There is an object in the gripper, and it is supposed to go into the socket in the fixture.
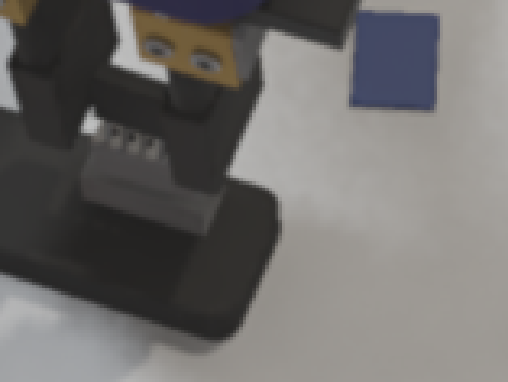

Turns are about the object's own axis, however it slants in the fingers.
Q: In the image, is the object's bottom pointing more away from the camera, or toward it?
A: Away
